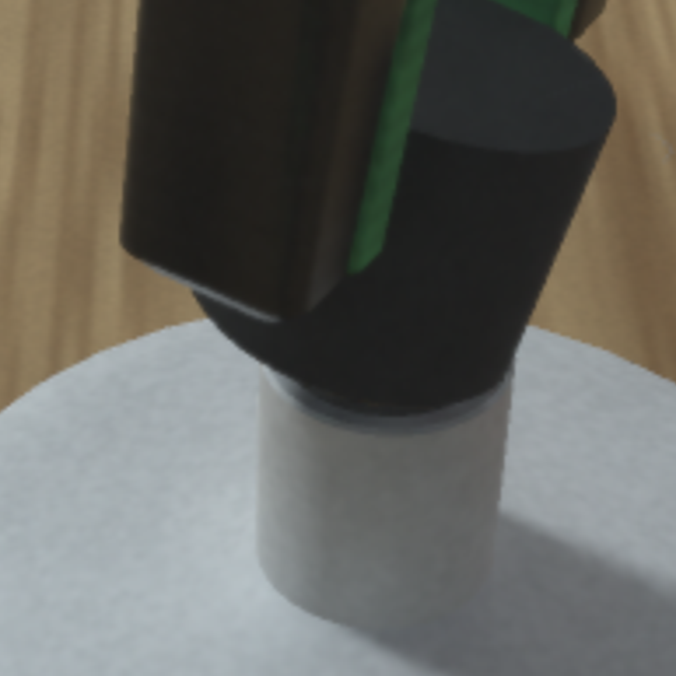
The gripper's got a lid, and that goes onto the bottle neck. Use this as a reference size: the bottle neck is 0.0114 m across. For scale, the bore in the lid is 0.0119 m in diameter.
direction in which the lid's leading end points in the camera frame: [-0.22, 0.78, 0.59]
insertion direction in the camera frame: [0.05, 0.74, 0.67]
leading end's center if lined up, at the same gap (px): [391, 287]
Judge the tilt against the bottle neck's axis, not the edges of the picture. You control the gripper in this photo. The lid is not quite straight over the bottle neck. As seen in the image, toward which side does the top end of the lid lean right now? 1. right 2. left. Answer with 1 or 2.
1
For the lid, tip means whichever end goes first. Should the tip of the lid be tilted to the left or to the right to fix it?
The tip should be tilted to the right.
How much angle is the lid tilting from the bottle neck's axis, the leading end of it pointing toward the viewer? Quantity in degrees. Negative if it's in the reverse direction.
7
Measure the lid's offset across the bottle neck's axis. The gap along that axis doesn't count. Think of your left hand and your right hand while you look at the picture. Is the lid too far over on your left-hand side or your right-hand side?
It's too far over on the left-hand side.
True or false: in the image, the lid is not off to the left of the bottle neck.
False
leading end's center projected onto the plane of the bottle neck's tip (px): [344, 370]
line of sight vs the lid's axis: 60 degrees
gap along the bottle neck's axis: 3.5 mm
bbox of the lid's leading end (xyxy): [184, 215, 510, 411]
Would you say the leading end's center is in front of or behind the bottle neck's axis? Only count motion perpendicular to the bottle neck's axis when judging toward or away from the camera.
in front
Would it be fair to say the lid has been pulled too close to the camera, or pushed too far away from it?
pulled
